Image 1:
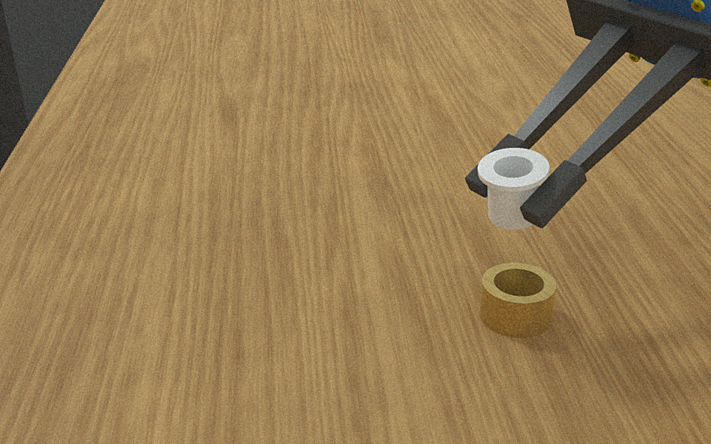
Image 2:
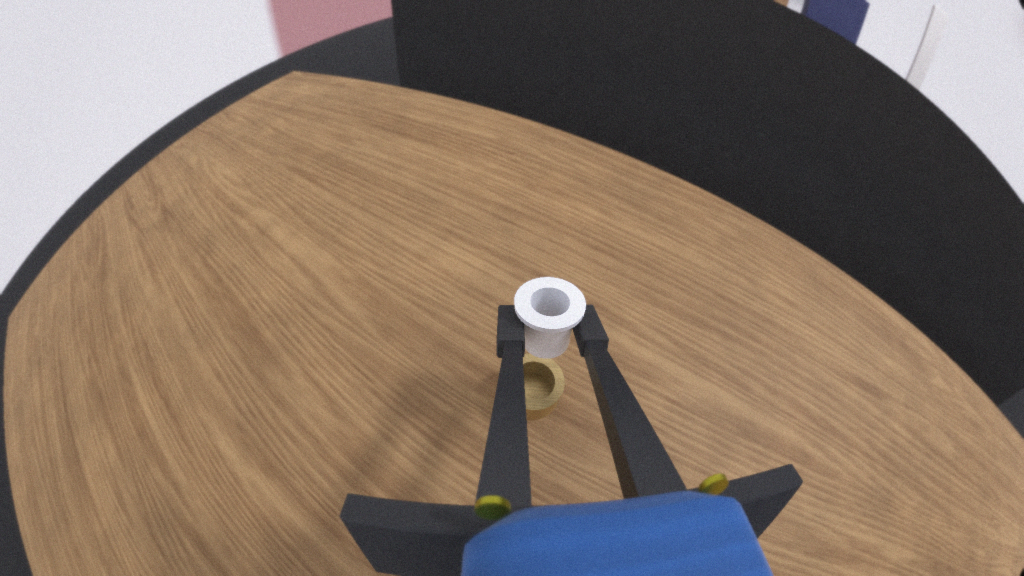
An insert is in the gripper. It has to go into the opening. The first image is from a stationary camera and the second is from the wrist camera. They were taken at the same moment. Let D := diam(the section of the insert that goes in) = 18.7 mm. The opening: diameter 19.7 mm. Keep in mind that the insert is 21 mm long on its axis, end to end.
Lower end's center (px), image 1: [513, 214]
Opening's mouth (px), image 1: [518, 282]
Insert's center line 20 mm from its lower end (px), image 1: [513, 170]
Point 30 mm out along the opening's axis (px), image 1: [525, 215]
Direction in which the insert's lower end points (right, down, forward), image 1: [0.12, 0.80, 0.59]
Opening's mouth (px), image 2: [533, 380]
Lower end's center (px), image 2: [545, 339]
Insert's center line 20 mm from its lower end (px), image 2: [549, 304]
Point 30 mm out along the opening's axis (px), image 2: [541, 350]
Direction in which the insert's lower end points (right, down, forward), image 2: [0.00, 0.72, 0.69]
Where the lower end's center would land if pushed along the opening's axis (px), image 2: [537, 371]
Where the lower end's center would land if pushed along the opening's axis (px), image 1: [507, 284]
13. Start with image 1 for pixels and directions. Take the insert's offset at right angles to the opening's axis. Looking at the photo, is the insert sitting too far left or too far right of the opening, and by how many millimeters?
Too far left, 4.2 mm
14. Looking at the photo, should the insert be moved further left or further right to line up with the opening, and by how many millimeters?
Further right, 4.2 mm
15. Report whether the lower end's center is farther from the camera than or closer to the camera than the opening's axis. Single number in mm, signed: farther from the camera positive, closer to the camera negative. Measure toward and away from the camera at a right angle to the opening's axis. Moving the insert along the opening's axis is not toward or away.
-2.3
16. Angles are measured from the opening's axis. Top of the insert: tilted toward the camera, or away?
Toward
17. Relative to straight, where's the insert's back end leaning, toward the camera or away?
It's leaning toward the camera.
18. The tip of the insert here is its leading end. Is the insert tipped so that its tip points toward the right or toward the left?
Its tip points toward the right.
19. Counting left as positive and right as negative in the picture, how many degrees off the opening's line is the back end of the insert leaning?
4.3°
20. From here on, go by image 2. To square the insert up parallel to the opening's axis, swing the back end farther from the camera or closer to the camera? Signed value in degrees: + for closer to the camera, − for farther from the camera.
+8.3
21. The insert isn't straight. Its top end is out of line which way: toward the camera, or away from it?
away
